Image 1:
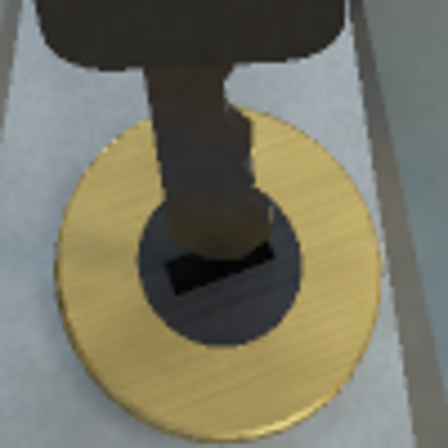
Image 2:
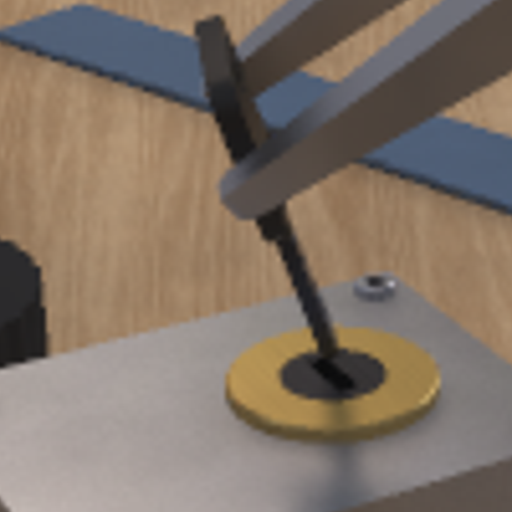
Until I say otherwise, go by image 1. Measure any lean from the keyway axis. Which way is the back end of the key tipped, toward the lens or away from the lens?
Away from the lens
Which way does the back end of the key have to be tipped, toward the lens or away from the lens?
Toward the lens
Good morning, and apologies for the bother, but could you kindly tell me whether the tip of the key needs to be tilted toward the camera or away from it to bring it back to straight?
Away
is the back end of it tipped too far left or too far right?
left
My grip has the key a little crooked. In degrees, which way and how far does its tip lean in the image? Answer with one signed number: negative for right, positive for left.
-14.1°
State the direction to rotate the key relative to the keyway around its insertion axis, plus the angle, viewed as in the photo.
counterclockwise, 21.5°
